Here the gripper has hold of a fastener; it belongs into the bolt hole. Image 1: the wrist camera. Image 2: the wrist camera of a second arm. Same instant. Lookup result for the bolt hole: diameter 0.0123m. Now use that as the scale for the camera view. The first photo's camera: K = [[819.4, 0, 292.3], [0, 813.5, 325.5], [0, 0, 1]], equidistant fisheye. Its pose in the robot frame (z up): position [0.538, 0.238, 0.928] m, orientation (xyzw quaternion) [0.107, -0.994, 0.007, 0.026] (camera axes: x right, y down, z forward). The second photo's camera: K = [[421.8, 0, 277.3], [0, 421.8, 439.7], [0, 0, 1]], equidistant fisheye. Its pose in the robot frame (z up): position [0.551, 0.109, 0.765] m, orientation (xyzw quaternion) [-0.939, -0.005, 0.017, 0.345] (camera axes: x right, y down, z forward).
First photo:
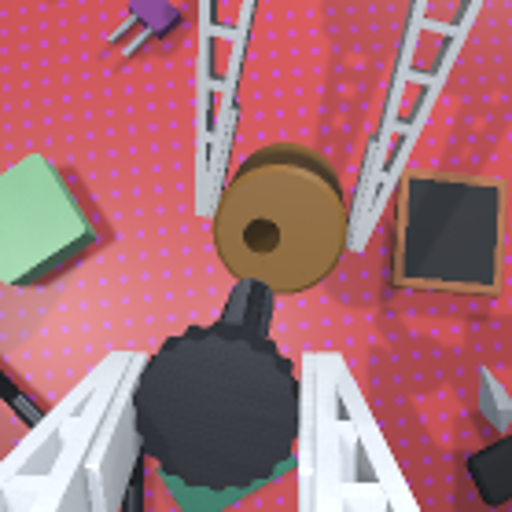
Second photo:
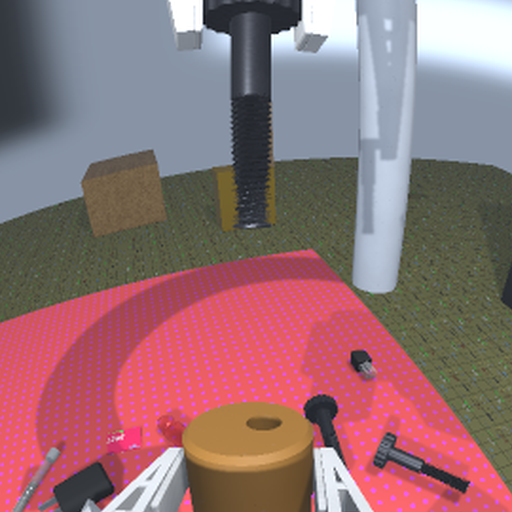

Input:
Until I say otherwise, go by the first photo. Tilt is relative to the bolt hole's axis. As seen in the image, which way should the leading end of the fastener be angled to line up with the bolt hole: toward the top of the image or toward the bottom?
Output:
top

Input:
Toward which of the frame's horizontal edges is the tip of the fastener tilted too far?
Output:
Toward the bottom edge

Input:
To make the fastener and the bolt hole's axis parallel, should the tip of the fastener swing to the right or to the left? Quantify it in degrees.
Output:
0°
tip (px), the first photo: (251, 300)
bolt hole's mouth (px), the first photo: (261, 236)
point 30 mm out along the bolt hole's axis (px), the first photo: (255, 260)
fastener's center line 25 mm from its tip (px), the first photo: (242, 328)
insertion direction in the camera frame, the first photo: [0.03, -0.35, 0.94]
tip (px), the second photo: (252, 227)
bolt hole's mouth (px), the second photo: (264, 422)
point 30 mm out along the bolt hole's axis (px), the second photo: (261, 336)
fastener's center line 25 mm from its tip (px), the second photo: (251, 146)
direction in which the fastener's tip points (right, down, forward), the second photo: [0.00, 0.85, 0.53]
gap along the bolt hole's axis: 64 mm
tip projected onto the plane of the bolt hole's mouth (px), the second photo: (259, 421)
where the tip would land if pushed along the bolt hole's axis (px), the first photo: (266, 238)
